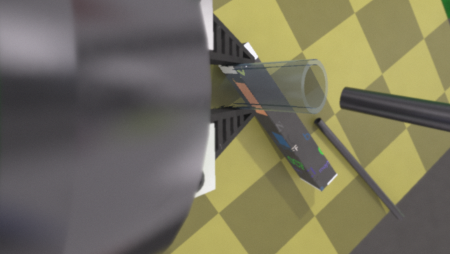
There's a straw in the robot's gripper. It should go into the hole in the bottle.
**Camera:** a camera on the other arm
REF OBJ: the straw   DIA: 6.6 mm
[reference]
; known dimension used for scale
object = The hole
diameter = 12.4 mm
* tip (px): [344, 97]
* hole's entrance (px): [315, 86]
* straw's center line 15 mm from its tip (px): [402, 108]
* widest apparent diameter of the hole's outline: 44 px
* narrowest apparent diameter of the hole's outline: 21 px
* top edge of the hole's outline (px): [315, 64]
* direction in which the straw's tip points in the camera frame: [-0.76, -0.17, 0.63]
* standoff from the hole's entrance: 5.2 mm
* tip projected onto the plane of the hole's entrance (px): [326, 97]
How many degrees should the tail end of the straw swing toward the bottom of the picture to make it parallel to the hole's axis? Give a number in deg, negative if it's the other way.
-9
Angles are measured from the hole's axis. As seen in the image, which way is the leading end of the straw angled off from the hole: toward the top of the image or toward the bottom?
top
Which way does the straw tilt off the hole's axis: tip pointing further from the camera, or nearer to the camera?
nearer
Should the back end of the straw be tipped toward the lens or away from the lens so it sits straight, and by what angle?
Toward the lens, 4°
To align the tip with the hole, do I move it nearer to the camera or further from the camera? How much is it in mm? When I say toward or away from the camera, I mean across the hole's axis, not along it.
7.2 mm nearer
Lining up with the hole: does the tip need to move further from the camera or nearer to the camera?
nearer
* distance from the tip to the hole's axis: 7.8 mm
